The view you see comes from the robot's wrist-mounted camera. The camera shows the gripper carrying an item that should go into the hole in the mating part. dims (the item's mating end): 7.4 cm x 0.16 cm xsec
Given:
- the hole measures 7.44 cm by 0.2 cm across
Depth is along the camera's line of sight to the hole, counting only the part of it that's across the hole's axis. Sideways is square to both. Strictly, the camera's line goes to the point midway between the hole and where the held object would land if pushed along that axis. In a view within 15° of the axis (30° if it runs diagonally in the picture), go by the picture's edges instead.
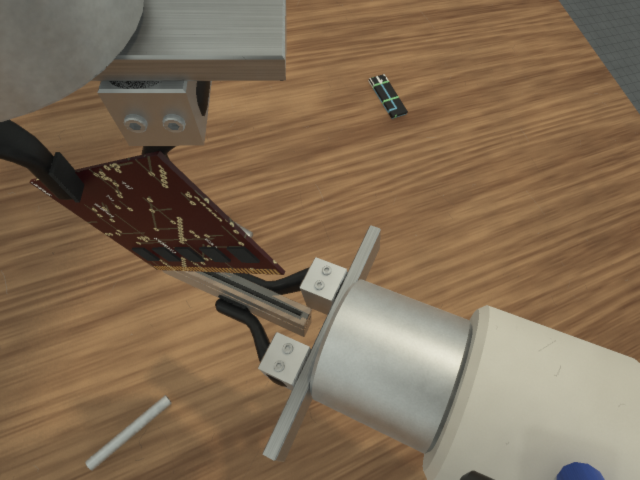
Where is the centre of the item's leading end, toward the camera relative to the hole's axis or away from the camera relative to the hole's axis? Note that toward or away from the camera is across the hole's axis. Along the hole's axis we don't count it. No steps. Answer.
toward

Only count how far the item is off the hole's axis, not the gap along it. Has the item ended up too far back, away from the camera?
No

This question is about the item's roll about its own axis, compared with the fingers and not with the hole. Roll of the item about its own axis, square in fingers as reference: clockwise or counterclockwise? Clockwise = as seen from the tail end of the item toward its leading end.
clockwise

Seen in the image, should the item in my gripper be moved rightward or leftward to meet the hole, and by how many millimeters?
Rightward, 3.3 mm

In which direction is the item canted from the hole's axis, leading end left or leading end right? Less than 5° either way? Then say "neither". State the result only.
right

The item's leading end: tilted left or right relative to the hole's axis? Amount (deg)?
18.9° right

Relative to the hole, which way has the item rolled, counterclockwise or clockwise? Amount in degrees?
7.6° counterclockwise

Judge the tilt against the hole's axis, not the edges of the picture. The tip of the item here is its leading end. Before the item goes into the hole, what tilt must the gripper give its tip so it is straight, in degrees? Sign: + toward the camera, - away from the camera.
-26.4°

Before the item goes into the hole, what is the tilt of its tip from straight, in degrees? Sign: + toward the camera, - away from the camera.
+26.4°
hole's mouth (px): (228, 281)
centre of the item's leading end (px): (213, 270)
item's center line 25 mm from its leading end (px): (169, 236)
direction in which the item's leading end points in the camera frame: [0.47, 0.56, 0.69]
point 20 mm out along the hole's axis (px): (219, 264)
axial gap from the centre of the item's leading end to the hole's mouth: 22.2 mm
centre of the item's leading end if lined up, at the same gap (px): (218, 262)
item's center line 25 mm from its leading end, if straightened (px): (199, 244)
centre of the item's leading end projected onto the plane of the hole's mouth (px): (223, 288)
